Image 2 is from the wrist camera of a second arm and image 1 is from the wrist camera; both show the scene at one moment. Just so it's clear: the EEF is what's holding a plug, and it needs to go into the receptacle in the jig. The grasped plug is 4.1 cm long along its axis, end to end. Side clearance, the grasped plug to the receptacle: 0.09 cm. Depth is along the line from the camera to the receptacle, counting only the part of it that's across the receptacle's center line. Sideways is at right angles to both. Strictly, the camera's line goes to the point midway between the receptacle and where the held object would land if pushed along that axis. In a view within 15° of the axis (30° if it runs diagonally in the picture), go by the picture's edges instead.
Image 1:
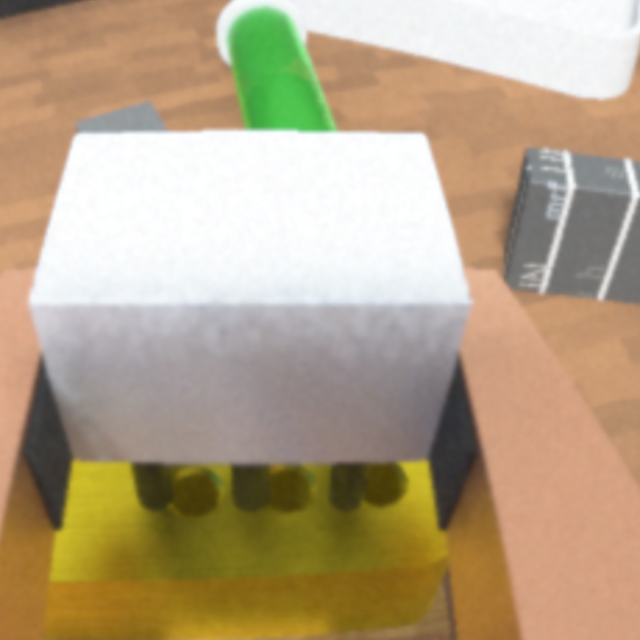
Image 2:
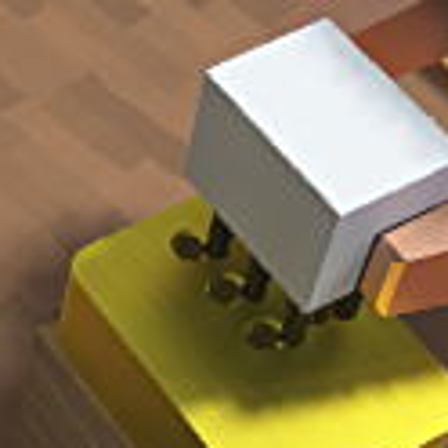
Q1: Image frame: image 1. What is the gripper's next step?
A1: Tilt the plug's upper end 3° to the left, pivoting on its lower end. Shift the plug 4.5 mm to the right and 2.3 mm away from the viewer. Then push it straight in.
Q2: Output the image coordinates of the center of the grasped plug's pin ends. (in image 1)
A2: (250,456)
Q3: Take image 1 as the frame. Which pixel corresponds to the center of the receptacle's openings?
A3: (283,448)
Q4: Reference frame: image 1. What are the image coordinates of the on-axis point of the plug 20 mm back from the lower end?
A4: (250,355)
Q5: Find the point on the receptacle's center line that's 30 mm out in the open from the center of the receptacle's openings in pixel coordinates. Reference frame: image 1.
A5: (278,294)
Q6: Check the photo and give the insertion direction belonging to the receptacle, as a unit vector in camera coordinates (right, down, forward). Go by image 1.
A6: [0.05, 0.65, 0.76]
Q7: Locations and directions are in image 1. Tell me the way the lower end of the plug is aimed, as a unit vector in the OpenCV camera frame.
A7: [0.00, 0.68, 0.74]
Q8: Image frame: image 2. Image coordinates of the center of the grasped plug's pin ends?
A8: (279,280)
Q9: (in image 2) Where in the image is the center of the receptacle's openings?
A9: (252,276)
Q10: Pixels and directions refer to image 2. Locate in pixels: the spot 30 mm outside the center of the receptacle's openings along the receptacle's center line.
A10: (296,163)
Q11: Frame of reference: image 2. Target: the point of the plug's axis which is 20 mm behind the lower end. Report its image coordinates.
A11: (303,204)
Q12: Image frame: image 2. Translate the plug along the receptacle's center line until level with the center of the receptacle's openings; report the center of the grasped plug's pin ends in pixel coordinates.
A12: (276,288)
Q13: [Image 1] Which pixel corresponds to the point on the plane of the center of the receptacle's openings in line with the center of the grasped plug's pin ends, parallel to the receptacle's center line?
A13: (251,465)
